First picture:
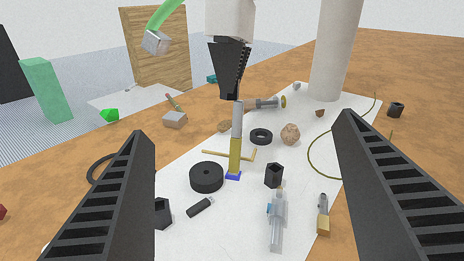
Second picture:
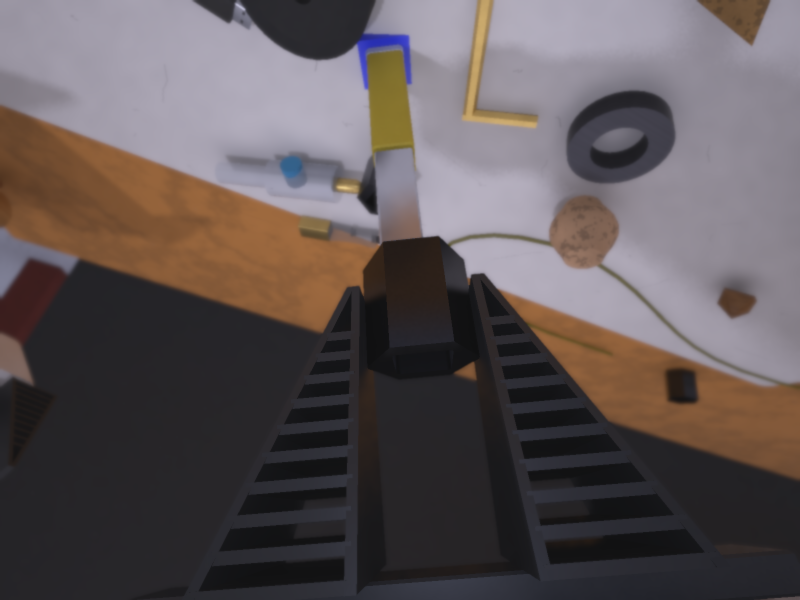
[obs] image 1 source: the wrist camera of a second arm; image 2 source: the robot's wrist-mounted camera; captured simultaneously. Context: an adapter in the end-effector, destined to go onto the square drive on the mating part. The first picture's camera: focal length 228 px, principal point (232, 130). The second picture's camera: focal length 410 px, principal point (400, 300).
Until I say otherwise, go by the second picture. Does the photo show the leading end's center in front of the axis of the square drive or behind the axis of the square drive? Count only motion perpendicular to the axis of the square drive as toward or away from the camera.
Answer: In front

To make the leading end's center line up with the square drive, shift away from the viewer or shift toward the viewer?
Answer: Away

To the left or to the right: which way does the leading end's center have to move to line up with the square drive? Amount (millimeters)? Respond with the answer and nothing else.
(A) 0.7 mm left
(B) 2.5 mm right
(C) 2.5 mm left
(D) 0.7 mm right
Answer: C

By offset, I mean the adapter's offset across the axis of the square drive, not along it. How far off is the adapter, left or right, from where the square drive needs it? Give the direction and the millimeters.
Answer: 2.5 mm right
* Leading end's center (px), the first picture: (229, 98)
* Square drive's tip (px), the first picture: (239, 100)
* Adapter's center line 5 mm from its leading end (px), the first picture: (229, 95)
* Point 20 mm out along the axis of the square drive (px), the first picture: (240, 84)
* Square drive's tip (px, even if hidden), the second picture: (406, 290)
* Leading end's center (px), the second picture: (413, 263)
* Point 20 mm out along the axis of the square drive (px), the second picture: (412, 357)
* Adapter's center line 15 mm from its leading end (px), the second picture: (418, 317)
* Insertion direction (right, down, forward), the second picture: [-0.07, -0.88, 0.47]
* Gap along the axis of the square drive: 0.2 mm
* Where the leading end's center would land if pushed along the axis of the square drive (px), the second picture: (413, 263)
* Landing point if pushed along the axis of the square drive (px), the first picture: (229, 98)

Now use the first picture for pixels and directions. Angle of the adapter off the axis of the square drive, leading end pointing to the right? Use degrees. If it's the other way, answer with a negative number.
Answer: 0
